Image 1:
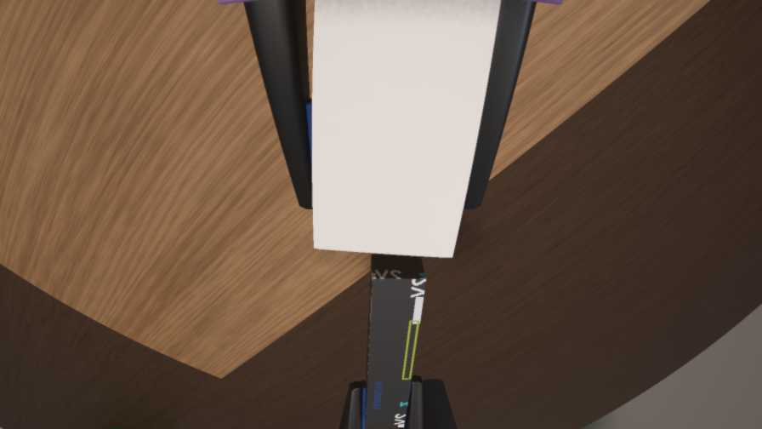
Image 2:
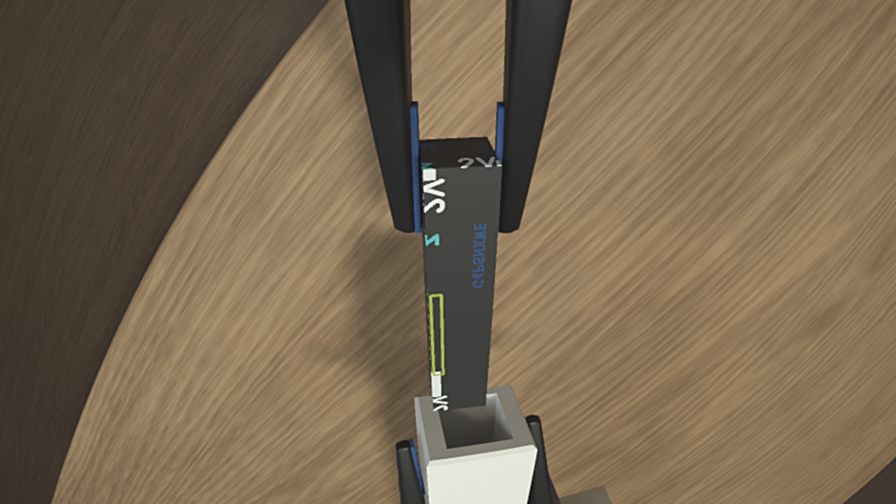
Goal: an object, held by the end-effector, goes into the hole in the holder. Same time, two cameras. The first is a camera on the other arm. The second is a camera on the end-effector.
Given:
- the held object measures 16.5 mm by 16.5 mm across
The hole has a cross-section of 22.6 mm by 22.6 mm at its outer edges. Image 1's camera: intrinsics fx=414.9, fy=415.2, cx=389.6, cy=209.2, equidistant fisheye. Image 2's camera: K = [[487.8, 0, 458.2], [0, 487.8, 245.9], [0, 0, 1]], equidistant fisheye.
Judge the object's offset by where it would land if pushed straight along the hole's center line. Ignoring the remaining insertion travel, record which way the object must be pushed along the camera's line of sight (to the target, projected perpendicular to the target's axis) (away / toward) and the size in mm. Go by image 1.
Toward, 0.7 mm
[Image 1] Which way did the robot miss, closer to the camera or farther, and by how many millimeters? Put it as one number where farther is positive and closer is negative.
+0.7 mm
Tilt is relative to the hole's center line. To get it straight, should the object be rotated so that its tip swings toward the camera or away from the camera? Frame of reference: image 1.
Toward the camera
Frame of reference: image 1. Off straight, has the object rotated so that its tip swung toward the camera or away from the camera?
Away from the camera
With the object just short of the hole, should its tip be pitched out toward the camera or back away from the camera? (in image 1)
Out toward the camera
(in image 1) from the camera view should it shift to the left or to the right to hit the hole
to the left
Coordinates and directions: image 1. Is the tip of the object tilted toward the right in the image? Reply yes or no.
no
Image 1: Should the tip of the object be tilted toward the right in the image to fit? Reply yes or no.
yes
